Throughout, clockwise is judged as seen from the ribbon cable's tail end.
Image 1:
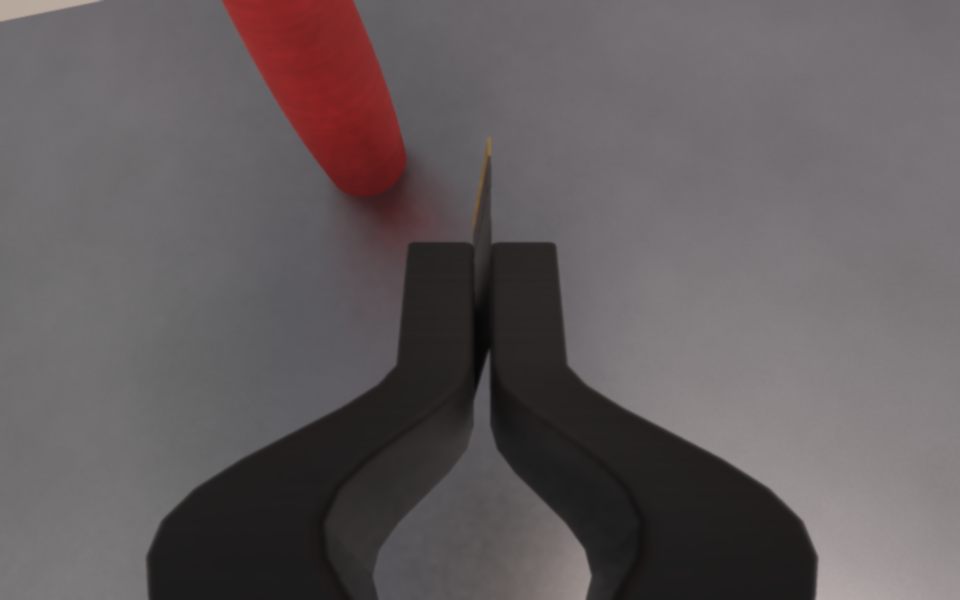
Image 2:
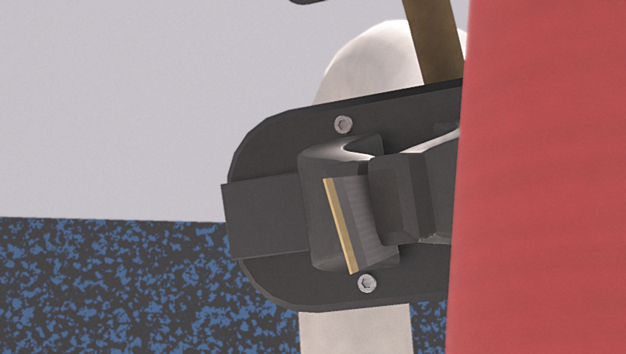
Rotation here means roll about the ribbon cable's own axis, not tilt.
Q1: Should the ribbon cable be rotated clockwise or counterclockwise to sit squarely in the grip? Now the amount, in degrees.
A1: 7.9° counterclockwise
